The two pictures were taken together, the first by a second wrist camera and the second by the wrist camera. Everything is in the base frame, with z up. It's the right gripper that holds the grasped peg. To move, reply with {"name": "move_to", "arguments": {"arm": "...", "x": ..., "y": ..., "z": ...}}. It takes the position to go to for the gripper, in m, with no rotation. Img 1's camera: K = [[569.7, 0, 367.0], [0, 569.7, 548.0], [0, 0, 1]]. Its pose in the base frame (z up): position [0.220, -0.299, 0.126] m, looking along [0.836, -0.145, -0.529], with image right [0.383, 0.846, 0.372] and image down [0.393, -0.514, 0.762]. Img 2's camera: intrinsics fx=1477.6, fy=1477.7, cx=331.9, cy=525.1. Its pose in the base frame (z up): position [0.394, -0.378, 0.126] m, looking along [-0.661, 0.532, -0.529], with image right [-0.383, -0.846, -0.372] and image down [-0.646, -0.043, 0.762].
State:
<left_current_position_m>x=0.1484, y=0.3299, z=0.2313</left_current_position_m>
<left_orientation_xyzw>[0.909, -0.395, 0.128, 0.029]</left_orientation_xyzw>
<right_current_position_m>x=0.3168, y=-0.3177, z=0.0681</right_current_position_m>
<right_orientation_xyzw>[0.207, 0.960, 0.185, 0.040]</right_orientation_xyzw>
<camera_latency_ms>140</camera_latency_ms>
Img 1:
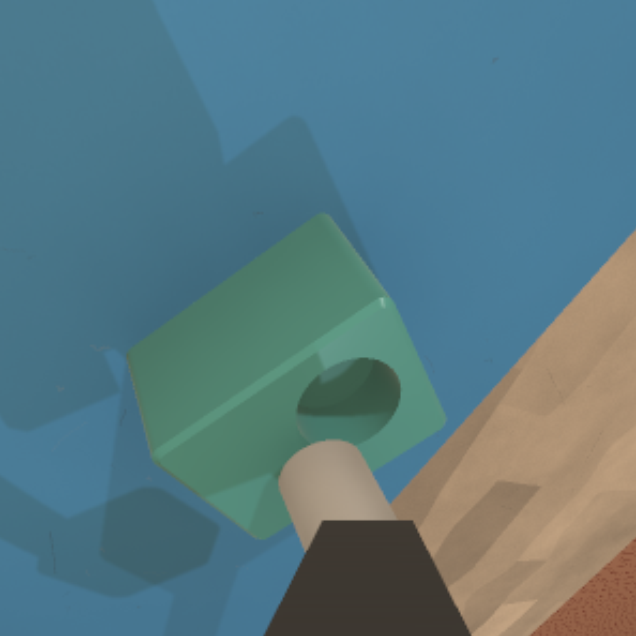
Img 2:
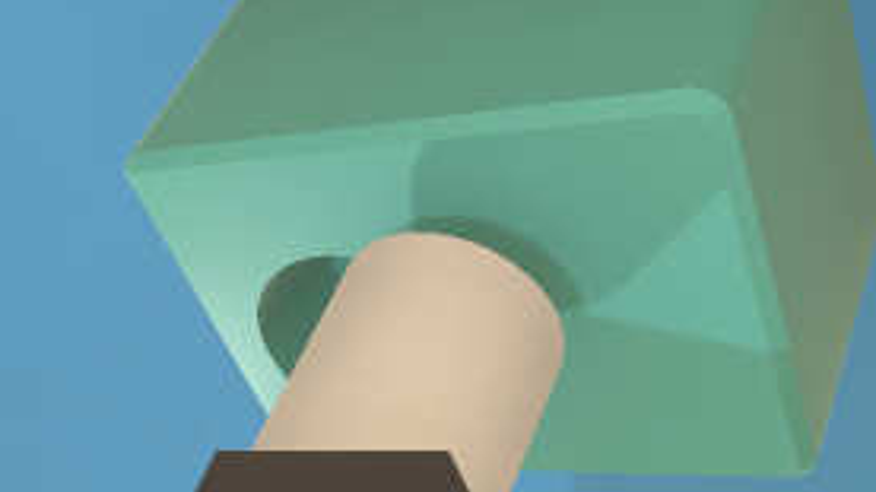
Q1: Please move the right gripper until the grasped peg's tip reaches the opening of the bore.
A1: {"name": "move_to", "arguments": {"arm": "right", "x": 0.3087, "y": -0.3042, "z": 0.0651}}
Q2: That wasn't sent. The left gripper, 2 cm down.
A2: {"name": "move_to", "arguments": {"arm": "left", "x": 0.1484, "y": 0.3299, "z": 0.2113}}
